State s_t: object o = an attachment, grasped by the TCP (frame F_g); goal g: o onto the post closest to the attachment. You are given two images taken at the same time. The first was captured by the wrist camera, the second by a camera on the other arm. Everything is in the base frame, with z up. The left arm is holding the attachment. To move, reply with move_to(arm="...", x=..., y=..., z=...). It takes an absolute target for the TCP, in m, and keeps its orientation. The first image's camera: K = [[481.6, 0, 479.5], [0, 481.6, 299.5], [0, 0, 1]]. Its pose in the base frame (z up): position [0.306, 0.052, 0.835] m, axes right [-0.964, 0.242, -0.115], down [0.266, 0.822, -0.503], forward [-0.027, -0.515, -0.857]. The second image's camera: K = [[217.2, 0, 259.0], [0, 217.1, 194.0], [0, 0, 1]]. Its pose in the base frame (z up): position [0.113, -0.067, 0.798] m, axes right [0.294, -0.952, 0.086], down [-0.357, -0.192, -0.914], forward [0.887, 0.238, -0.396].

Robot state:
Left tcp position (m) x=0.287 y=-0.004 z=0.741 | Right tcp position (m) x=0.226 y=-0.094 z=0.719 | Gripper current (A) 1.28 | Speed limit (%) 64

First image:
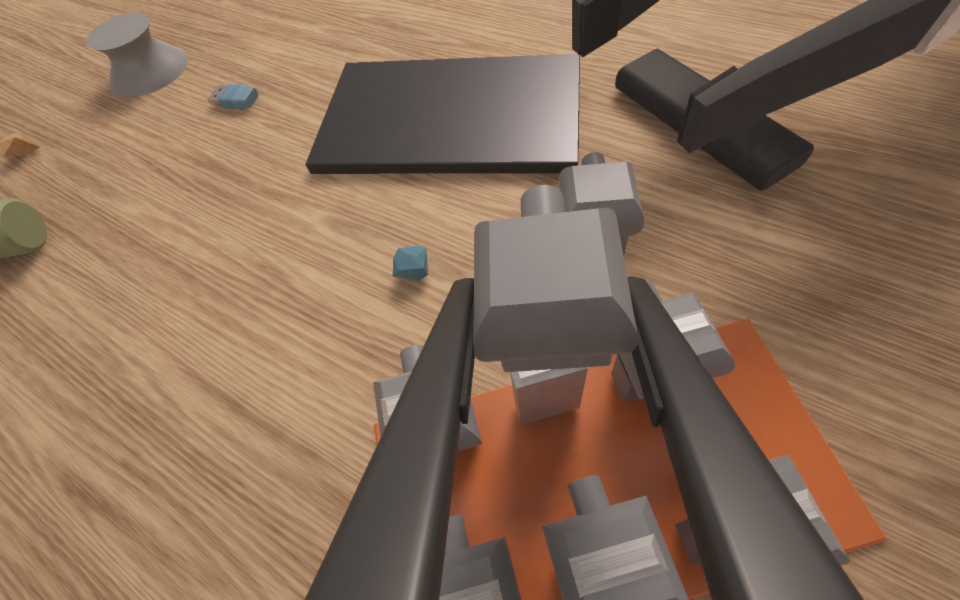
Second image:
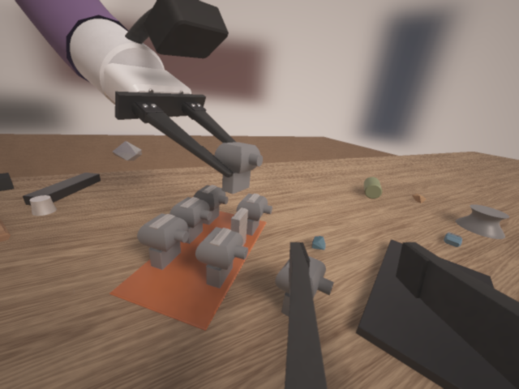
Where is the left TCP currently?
x=0.287 y=-0.004 z=0.741
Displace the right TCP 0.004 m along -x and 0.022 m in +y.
move_to(arm="right", x=0.222, y=-0.072, z=0.719)
